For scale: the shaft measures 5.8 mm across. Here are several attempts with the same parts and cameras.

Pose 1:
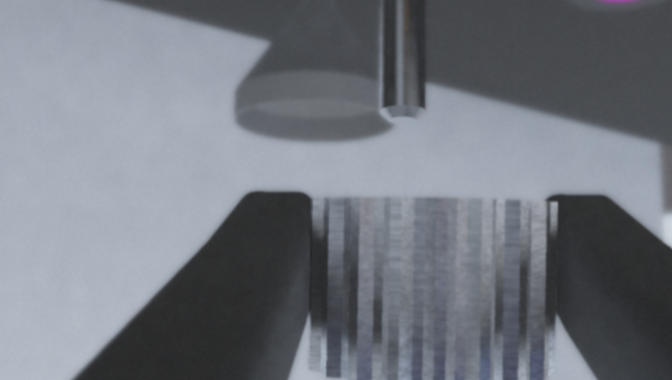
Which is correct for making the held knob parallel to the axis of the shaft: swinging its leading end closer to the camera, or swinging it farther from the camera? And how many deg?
9° farther
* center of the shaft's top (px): (402,120)
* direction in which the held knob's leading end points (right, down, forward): [0.02, -1.00, 0.02]

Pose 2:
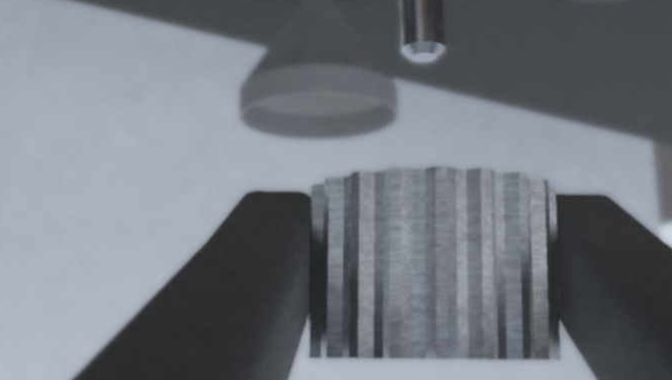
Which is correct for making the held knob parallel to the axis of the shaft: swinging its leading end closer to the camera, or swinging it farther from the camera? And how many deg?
1° farther
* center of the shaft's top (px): (423,57)
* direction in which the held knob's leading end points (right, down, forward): [0.01, -0.98, 0.17]

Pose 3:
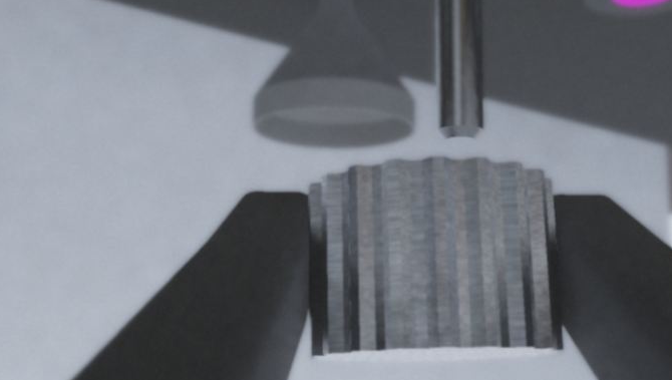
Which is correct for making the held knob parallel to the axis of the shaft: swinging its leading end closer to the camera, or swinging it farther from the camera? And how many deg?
3° closer
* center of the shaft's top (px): (460,140)
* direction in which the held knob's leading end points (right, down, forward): [-0.02, -0.97, 0.22]

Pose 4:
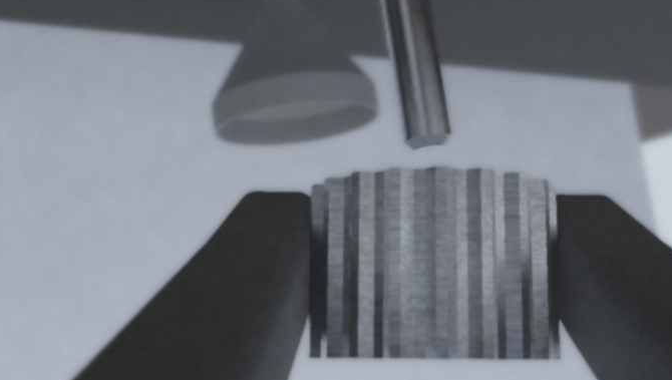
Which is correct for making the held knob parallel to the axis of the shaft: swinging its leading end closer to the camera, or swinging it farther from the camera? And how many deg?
3° closer
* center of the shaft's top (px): (429,149)
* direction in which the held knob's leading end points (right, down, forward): [0.01, -0.98, 0.17]

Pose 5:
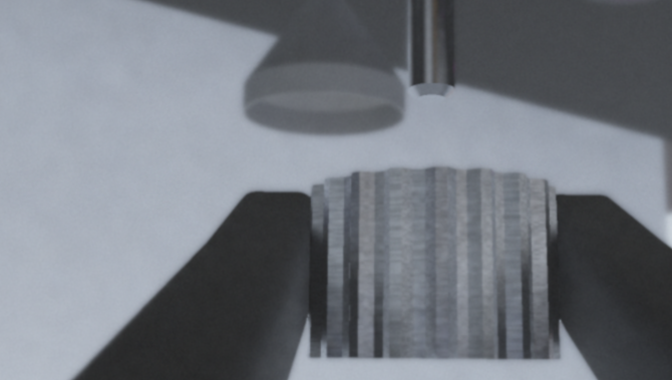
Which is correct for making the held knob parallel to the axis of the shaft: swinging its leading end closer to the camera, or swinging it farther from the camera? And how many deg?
0°
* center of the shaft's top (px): (431,99)
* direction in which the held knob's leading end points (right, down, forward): [0.01, -0.98, 0.17]
